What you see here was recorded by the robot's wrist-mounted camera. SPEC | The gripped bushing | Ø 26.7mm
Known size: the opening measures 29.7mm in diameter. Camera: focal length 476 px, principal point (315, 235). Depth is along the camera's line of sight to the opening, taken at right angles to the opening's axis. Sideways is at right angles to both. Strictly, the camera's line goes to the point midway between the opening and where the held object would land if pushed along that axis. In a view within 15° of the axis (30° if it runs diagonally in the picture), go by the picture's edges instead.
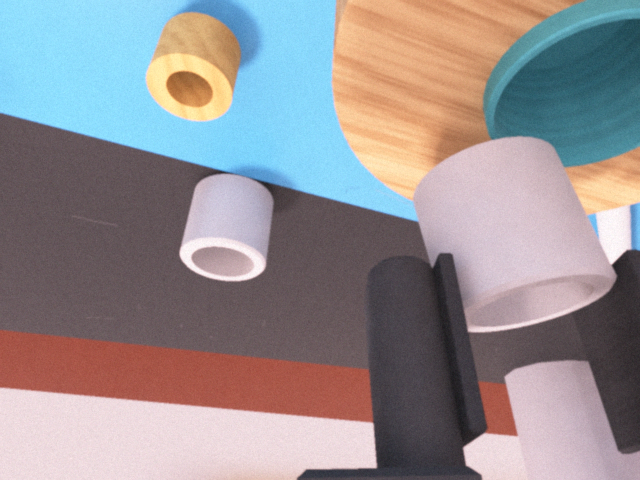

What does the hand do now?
Swing the gripped bushing's rear end 8° left and 9° toward the camera, pivoting on its leading end. Shift the gripped bushing 19 mm right and 9 mm toward the camera. Then guide it straight in.
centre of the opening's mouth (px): (592, 103)
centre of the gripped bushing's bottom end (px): (482, 183)
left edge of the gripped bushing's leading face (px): (416, 209)
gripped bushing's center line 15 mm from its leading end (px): (509, 254)
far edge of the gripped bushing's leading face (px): (494, 212)
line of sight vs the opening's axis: 48°
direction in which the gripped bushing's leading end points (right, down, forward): [-0.14, -0.87, 0.47]
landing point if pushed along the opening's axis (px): (480, 171)
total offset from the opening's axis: 22 mm
